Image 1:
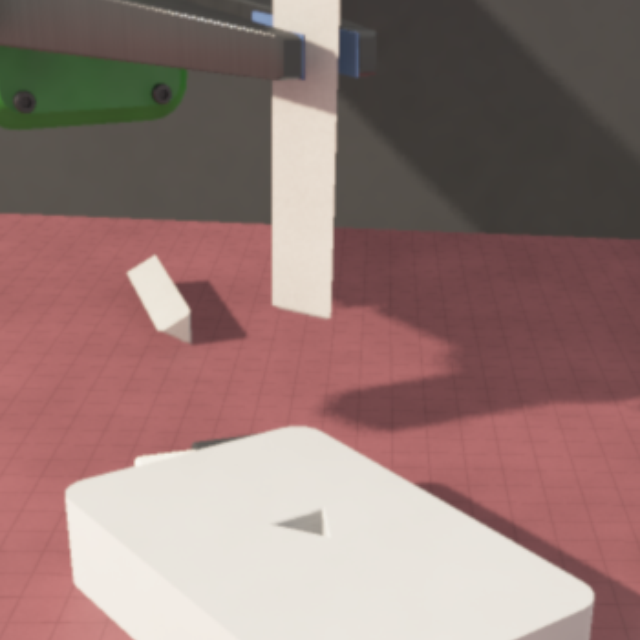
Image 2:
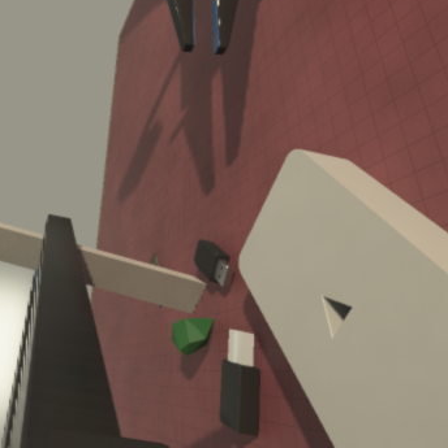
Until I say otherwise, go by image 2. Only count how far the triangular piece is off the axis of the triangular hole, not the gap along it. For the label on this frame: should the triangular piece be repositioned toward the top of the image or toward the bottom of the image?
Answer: Top
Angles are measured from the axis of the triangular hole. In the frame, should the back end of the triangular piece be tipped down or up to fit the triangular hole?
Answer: down
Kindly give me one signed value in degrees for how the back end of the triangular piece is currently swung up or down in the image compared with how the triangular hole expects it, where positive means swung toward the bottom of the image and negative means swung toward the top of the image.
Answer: -5°
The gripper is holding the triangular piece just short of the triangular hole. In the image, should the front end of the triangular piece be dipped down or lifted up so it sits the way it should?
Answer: up
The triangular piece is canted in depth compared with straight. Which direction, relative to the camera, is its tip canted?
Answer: Toward the camera
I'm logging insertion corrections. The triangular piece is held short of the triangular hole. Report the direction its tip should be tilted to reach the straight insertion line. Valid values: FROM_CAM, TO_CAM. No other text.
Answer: FROM_CAM
